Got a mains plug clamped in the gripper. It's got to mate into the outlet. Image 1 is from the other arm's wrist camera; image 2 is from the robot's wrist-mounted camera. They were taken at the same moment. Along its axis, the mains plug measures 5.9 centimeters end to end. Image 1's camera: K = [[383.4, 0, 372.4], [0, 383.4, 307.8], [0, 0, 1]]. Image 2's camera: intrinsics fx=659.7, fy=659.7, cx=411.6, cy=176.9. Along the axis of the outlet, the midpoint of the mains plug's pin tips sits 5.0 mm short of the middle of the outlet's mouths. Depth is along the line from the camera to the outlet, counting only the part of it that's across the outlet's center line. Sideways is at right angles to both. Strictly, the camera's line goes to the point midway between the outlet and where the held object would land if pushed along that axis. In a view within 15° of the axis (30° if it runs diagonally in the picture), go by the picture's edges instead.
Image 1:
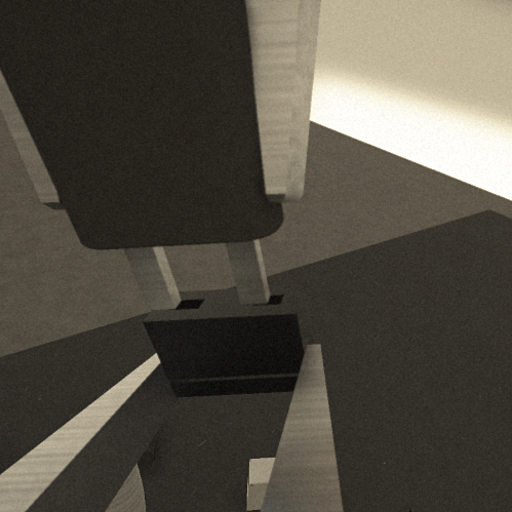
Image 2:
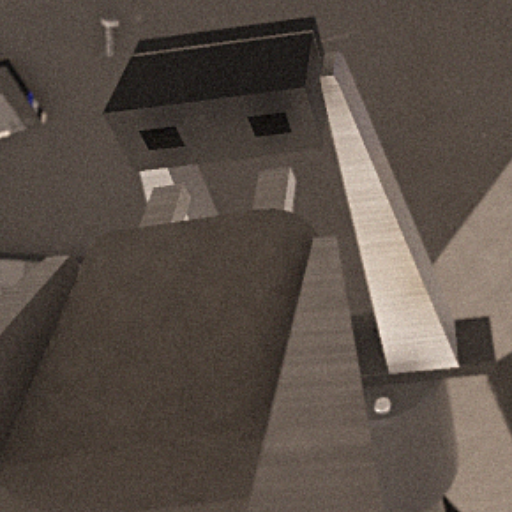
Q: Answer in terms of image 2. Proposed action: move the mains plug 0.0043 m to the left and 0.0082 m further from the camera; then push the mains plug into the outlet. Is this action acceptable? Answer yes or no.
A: No. That move goes the wrong way. Move the mains plug 0.0043 m to the left and 0.0082 m nearer to the camera. Then guide it straight in.
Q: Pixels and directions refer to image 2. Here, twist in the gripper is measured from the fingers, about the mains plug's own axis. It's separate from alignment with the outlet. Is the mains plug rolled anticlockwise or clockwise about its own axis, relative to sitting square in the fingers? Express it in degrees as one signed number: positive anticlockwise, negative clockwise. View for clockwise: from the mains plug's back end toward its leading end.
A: 5.4
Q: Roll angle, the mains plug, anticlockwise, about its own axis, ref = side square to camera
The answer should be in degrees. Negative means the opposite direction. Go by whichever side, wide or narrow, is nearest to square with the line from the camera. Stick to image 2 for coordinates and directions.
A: 29.4
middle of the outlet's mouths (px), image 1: x=228, y=302
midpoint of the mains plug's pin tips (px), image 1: x=211, y=304
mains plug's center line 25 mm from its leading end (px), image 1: x=180, y=202
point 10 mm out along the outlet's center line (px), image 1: x=218, y=269
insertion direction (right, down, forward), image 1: [0.05, 0.85, 0.53]
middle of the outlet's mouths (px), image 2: x=215, y=131
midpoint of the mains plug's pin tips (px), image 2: x=225, y=182
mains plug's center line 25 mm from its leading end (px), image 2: x=201, y=280
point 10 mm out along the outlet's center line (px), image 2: x=206, y=165
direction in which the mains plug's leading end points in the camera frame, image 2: [-0.05, -0.67, 0.74]
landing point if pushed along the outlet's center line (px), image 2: x=229, y=166
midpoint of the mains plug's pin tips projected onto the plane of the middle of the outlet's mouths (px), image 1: x=216, y=321
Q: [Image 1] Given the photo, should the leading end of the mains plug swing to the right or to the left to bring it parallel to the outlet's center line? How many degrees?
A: right, 0.7 deg
